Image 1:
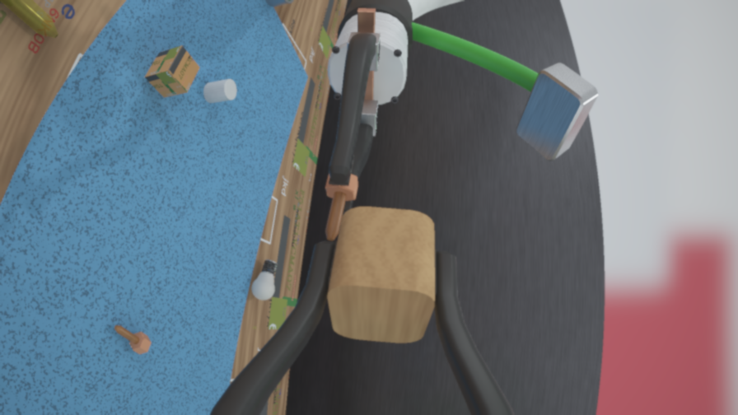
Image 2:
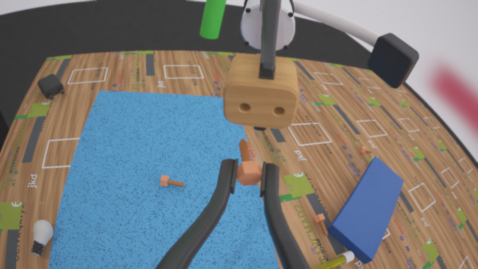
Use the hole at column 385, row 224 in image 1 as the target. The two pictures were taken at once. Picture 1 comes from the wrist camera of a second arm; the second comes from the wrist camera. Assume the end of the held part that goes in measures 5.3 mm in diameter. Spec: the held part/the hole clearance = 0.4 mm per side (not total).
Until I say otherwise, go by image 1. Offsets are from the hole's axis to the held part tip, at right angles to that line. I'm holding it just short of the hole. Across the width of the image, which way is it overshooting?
To the left.
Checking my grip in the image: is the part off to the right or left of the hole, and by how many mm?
Left, 19.1 mm
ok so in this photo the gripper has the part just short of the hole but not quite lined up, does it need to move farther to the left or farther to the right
farther to the right
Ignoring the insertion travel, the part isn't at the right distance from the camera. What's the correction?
Bring it closer to the camera.
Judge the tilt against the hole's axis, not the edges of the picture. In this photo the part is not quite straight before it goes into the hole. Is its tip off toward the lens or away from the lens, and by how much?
Away from the lens, 15°
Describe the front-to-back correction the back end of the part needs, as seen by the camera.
Leaning away from the camera
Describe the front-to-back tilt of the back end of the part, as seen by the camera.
Leaning toward the camera
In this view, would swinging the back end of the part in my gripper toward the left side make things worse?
No
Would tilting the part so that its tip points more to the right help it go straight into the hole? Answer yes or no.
yes
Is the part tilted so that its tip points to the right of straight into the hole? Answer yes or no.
no
